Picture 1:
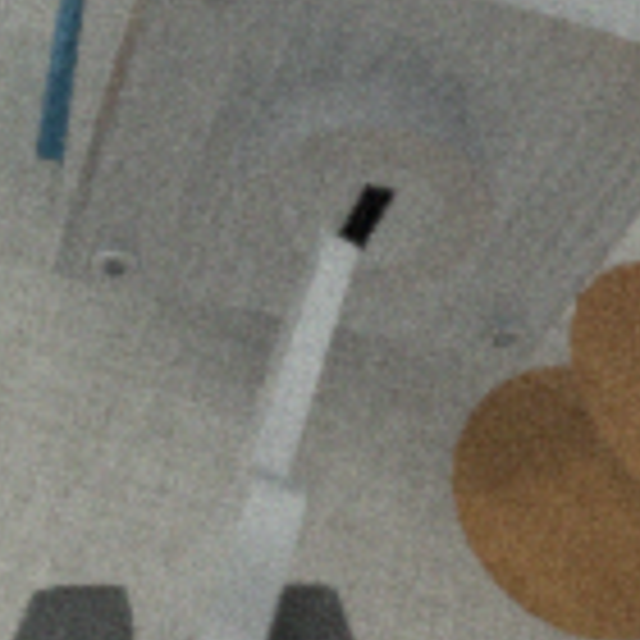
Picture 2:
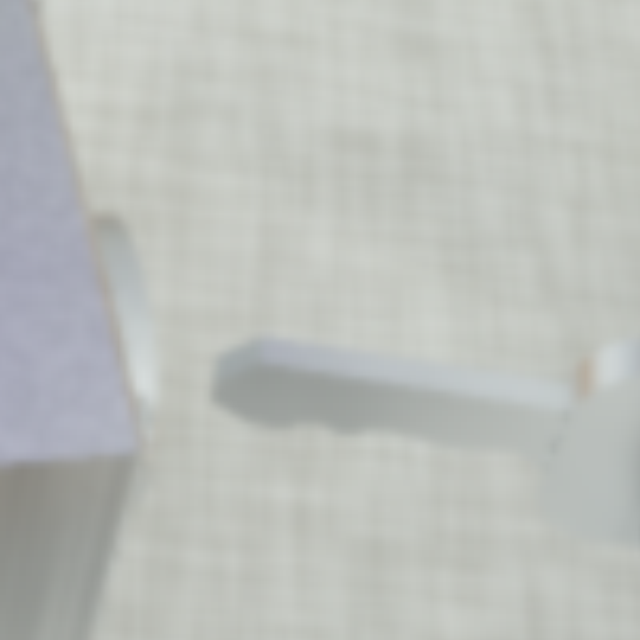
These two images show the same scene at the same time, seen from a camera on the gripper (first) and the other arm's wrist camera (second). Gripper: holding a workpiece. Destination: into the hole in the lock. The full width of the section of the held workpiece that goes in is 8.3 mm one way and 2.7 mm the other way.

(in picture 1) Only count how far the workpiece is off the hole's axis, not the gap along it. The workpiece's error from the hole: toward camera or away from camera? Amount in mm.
Toward camera, 3.7 mm.

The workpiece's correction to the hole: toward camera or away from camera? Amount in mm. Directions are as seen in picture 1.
Away from camera, 3.7 mm.

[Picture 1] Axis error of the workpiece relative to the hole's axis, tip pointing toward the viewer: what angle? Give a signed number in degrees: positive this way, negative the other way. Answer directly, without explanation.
-6

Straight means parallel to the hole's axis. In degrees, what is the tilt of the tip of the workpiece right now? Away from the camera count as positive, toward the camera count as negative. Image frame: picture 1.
+6°

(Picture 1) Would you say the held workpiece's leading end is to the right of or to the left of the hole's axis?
left
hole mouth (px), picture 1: (364, 217)
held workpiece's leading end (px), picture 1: (332, 246)
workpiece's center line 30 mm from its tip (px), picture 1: (233, 544)
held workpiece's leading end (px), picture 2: (213, 378)
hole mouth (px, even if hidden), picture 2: (120, 360)
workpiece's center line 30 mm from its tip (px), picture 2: (589, 436)
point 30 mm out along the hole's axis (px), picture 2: (479, 333)
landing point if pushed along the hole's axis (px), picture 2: (135, 384)
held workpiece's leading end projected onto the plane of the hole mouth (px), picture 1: (329, 190)
